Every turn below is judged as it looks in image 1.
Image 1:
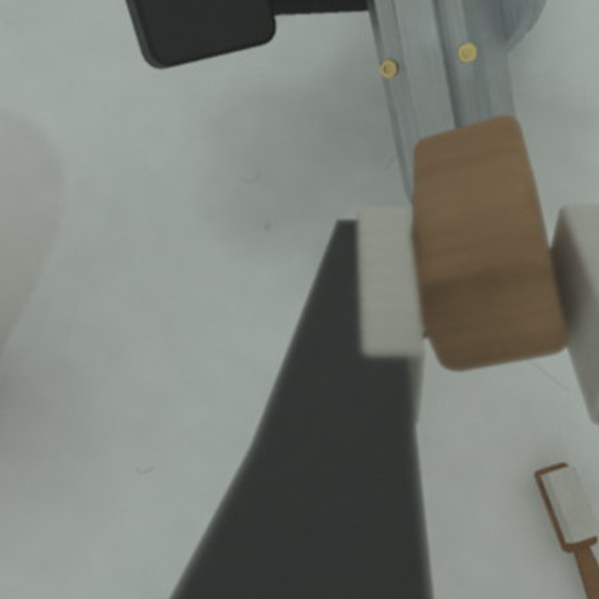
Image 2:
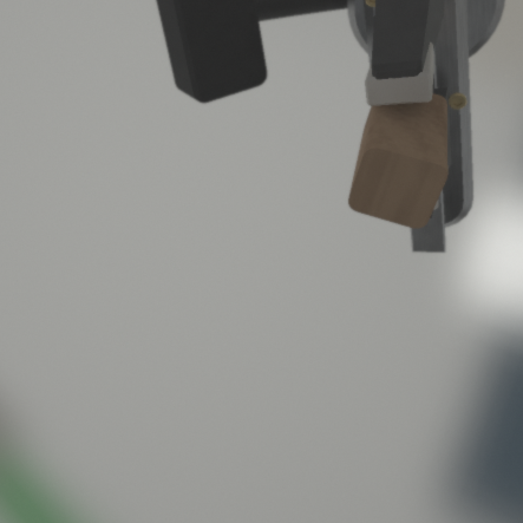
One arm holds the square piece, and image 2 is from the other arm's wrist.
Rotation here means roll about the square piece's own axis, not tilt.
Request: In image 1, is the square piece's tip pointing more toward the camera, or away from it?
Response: away
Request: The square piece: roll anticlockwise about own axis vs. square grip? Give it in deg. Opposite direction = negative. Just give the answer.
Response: +21
